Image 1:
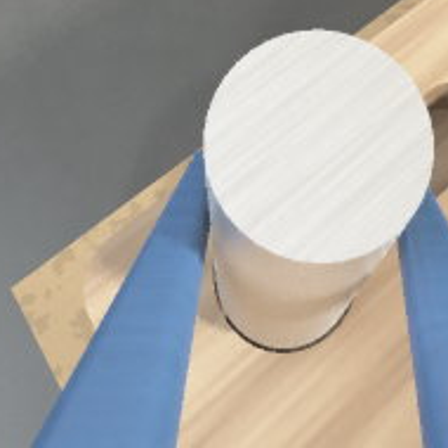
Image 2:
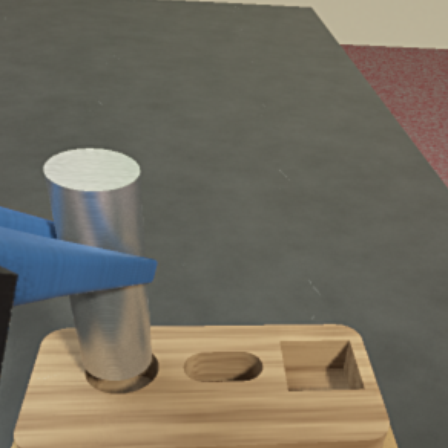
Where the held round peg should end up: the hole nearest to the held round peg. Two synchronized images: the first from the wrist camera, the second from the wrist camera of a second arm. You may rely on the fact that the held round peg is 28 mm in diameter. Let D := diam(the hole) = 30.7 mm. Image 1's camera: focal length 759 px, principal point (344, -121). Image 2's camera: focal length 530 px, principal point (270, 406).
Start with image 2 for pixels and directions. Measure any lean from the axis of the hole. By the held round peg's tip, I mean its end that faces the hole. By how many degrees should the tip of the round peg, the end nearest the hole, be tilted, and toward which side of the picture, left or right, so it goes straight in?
3° to the right
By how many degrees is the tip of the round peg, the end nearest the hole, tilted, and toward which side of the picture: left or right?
3° to the left
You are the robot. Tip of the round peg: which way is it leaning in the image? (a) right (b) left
b
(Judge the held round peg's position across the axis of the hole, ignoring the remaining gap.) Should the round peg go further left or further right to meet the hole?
right
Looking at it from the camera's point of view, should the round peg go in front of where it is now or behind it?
behind
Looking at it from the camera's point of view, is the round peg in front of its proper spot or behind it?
front
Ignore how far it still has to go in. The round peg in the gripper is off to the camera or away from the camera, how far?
To the camera, 0.9 mm.
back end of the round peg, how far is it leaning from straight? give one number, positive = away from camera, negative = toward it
-3°
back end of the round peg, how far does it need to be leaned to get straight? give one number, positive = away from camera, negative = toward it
+3°
